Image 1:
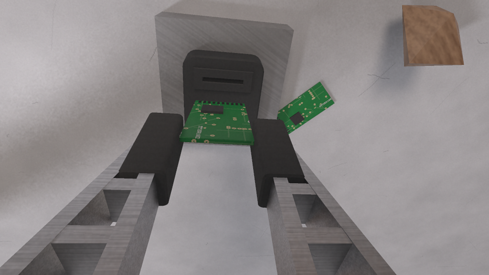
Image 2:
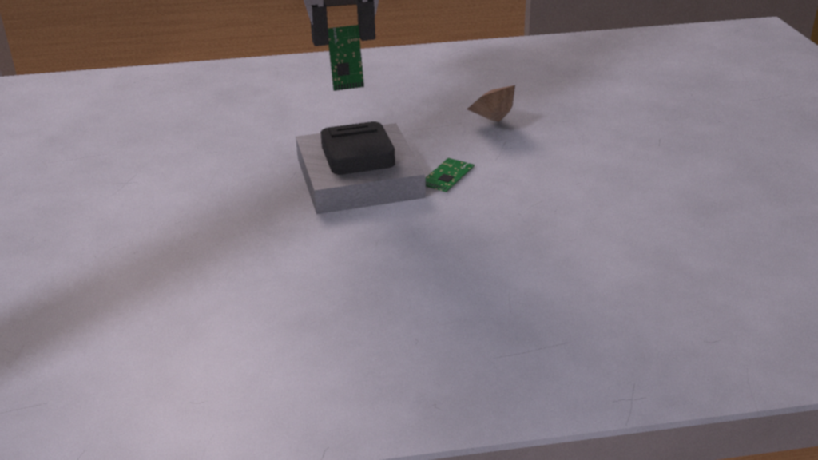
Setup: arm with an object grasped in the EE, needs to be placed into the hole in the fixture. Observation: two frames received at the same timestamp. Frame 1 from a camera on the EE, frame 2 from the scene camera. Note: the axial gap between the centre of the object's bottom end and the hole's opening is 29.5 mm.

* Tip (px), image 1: (220, 103)
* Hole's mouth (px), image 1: (223, 81)
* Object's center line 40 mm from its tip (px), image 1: (217, 138)
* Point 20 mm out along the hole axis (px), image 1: (222, 96)
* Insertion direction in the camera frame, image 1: [-0.07, -0.54, 0.84]
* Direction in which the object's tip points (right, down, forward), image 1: [-0.08, -0.37, 0.93]
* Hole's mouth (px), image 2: (352, 128)
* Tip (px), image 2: (348, 89)
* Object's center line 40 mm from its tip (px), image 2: (342, 30)
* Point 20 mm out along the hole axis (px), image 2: (351, 102)
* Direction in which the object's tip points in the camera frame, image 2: [0.08, 0.93, 0.37]
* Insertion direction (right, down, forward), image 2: [0.02, 0.84, 0.54]
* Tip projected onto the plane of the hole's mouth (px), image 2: (351, 127)
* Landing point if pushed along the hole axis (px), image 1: (221, 79)
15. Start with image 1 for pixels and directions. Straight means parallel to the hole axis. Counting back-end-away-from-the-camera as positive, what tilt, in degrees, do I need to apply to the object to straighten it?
11 degrees
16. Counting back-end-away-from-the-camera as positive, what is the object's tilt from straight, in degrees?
-11 degrees
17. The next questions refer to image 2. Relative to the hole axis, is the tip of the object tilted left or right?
Right
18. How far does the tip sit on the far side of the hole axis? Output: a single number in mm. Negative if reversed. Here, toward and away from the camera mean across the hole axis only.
+0.5
